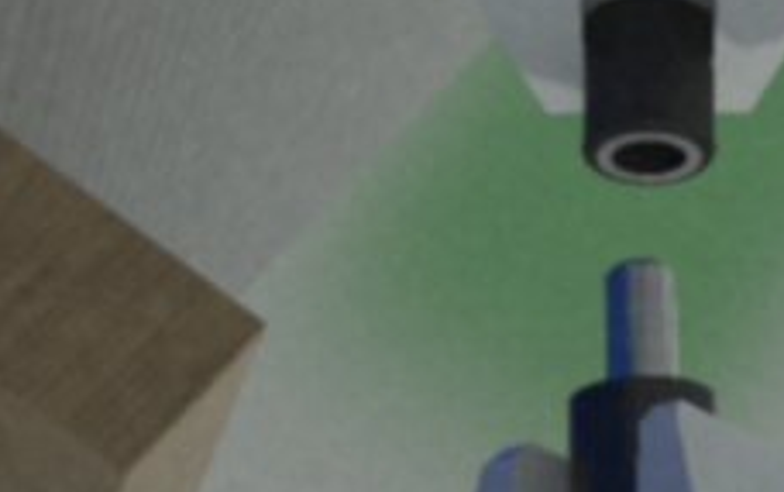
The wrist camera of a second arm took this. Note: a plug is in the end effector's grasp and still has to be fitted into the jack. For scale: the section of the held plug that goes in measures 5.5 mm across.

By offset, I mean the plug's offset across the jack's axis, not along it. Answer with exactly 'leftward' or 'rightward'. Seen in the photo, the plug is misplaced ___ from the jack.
leftward

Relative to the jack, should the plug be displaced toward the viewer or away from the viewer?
Toward the viewer
